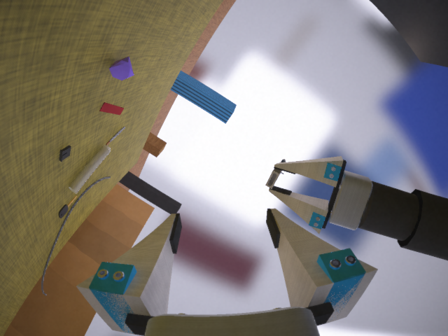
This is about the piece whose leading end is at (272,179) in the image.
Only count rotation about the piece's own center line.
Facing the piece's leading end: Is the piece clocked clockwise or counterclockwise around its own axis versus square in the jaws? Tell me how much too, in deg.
Clockwise, 15°

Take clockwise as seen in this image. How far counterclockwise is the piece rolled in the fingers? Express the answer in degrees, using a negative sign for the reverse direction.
-15

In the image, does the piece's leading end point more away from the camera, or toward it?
Toward
